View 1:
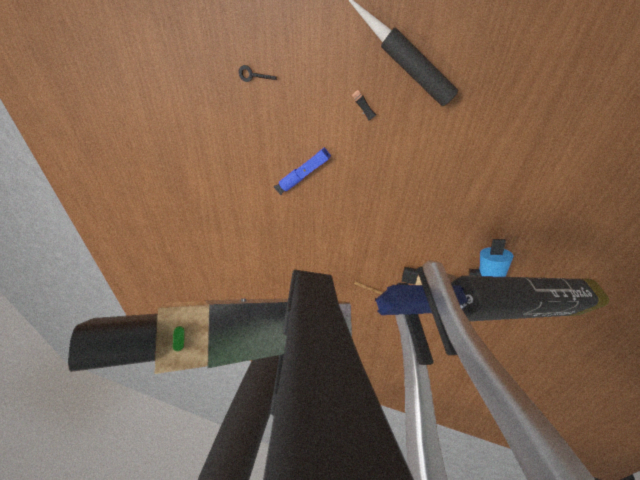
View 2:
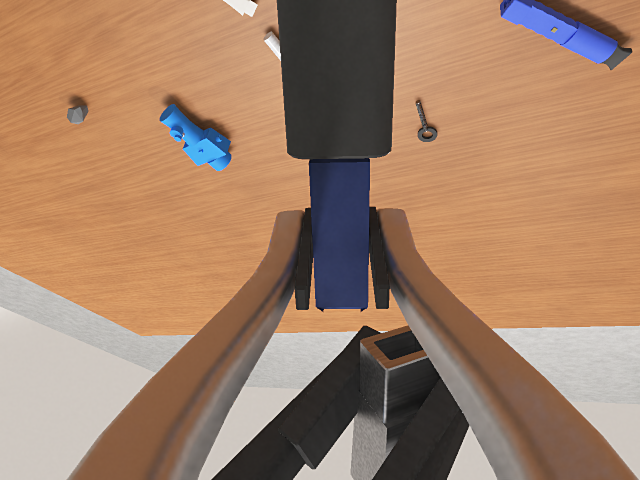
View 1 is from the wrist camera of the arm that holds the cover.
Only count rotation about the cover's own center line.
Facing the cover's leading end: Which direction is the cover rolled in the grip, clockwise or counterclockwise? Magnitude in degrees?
clockwise, 23°
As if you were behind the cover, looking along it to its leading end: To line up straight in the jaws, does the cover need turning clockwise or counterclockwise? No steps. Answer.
clockwise
